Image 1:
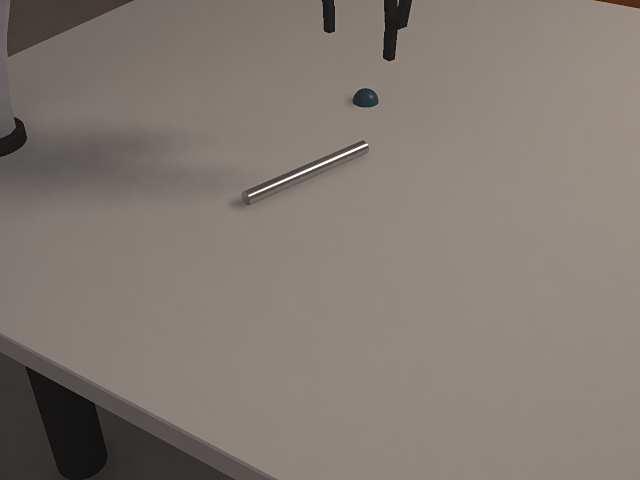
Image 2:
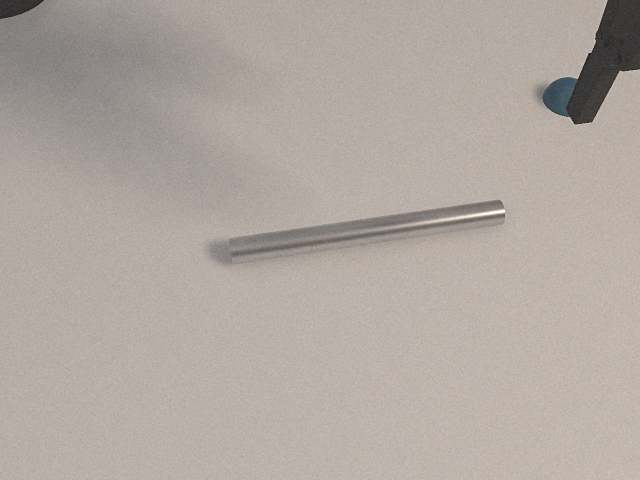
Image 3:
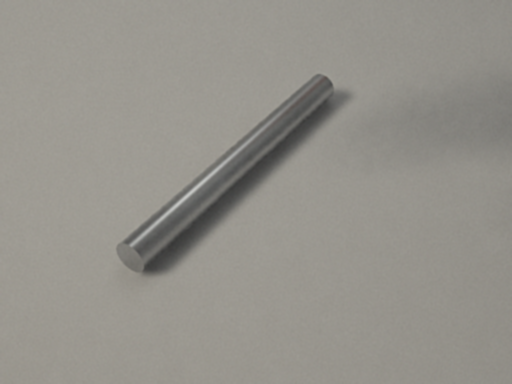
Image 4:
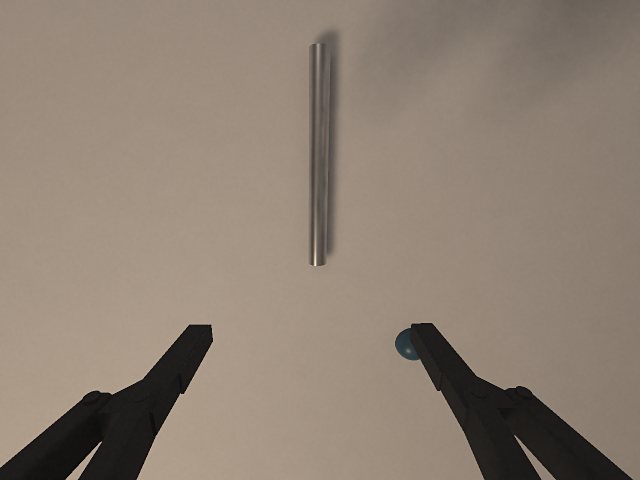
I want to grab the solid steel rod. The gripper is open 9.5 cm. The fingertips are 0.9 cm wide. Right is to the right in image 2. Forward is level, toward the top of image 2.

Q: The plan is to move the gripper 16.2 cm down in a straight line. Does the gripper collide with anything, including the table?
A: Yes.
